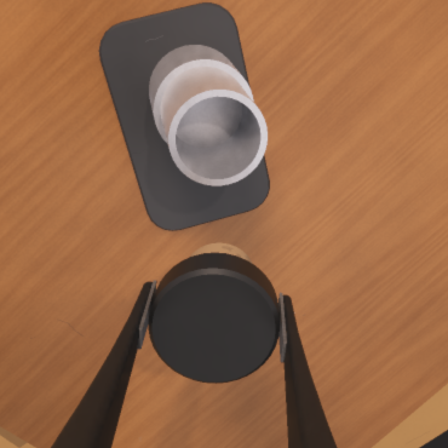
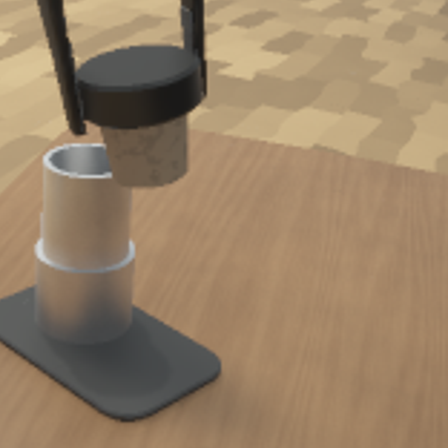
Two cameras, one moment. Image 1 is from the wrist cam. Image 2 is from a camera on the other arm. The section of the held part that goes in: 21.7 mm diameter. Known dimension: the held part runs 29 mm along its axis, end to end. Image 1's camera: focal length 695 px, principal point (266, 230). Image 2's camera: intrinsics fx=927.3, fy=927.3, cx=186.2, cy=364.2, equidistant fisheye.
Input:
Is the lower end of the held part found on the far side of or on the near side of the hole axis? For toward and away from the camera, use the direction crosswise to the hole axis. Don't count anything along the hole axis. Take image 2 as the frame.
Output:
Near side

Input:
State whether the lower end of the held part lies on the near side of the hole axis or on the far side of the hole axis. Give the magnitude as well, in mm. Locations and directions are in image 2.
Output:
31 mm to the near side

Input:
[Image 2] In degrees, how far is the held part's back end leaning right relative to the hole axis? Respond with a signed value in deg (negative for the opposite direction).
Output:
-11

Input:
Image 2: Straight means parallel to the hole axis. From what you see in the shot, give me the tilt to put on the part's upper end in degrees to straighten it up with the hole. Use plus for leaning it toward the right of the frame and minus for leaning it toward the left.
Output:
11°

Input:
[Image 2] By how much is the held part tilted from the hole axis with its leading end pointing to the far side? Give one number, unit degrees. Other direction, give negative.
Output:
3
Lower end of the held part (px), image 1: (219, 275)
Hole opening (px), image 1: (218, 139)
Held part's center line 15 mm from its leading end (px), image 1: (216, 301)
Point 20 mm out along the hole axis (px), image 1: (231, 164)
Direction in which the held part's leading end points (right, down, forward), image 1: [-0.02, -0.37, 0.93]
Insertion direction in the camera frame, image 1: [-0.21, -0.41, 0.89]
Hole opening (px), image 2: (88, 159)
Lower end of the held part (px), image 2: (150, 170)
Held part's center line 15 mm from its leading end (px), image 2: (143, 116)
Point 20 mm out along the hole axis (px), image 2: (91, 93)
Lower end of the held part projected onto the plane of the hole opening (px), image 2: (148, 208)
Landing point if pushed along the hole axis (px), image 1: (214, 258)

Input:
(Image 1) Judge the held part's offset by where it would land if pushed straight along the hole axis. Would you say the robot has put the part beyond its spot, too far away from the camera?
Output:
Yes

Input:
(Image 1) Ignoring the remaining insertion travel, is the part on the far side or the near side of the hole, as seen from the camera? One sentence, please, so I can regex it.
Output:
It is on the far side.

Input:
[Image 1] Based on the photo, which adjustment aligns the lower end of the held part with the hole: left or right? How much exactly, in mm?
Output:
13 mm right

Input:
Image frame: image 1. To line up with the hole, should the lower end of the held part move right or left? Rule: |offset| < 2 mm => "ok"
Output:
Right

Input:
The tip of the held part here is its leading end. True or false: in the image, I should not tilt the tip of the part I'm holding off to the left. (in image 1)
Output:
False

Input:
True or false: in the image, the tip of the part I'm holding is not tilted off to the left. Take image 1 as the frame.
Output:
True
